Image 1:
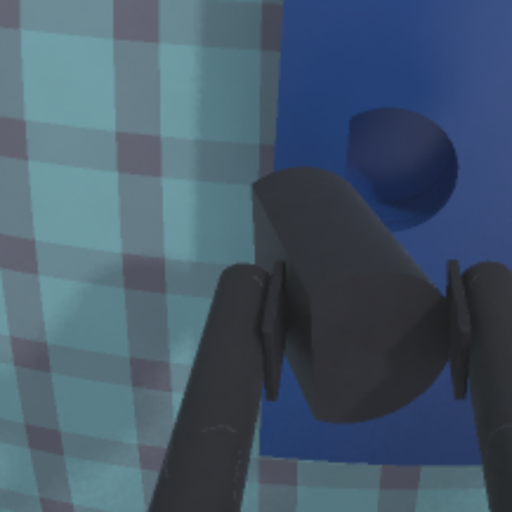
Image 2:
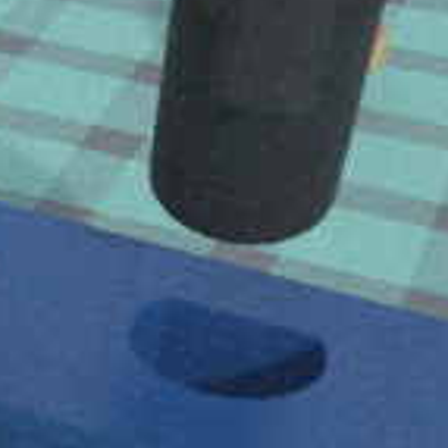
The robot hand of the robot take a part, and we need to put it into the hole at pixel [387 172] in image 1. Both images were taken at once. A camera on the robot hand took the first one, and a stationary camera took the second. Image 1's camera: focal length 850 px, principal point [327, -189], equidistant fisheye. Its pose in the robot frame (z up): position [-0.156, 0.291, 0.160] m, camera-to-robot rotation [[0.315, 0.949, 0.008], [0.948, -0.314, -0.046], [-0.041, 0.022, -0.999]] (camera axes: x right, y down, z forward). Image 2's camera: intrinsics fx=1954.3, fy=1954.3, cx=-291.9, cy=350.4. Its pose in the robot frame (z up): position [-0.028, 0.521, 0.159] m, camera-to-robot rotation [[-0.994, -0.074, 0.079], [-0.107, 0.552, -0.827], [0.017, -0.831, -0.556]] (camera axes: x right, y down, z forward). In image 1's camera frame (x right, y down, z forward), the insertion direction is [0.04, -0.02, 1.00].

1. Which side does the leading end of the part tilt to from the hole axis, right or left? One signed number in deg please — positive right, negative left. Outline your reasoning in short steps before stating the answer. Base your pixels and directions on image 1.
Leading end at [296, 233]
30 mm back along its center line: [343, 315]
If it were straight, that would be at [281, 325]
The difference has a component of 61.8 px right
At about 6.53 px/mm, that's 61.8 / 6.53 = 9.5 mm
Its tail end leans asin(9.5 / 30) = 18° that way, so its leading end points left
So: -18
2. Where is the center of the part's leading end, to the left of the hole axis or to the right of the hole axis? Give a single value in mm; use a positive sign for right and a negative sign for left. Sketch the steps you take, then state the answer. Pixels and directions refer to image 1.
Leading end at [296, 233], hole at [387, 172]
Gap along the axis ≈ 18.7 mm
Pushed straight in, it lands at [302, 189]
Its miss has a component of 83.6 px left
Scale that way ≈ 4.92 px/mm
Offset = 83.6 / 4.92 = 17.0 mm
So: -17.0
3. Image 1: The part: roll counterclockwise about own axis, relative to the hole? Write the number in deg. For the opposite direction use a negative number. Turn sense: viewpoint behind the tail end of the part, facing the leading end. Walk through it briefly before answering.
Across its leading end, its midline runs from [237, 240] to [352, 225]
Matched to the hole, that would run from [237, 236] to [352, 229]
So it's rolled about 5° counterclockwise
So: 5
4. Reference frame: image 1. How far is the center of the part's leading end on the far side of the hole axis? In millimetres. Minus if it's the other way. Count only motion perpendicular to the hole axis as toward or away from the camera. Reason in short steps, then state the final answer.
Image 1: leading end at [296, 233], hole at [387, 172]
Image 2: leading end at [242, 176], hole at [226, 343]
Let g be the gap along the axis, d the offset away from image 1's camera, and s the offset to the right in image 1
s ≈ -17.0 mm
In image 1 it looks 10.9 mm out along the axis: 0.43 g + 0.9 d + 0.1 s = 10.9
In image 2 it looks 25.2 mm out along the axis: 0.85 g + 0.08 d - 0.52 s = 25.2
Solving: g = 18.8 mm, d = 5.0 mm
So: 5.0
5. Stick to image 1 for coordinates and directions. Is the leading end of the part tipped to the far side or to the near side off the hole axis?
Far side
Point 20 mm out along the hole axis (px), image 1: [390, 218]
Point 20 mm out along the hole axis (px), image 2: [250, 226]
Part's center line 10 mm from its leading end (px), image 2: [251, 129]
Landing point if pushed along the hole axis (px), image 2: [222, 281]
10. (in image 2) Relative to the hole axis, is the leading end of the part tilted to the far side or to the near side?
Far side
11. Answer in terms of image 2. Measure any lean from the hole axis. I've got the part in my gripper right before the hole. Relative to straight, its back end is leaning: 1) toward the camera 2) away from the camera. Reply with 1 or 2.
1
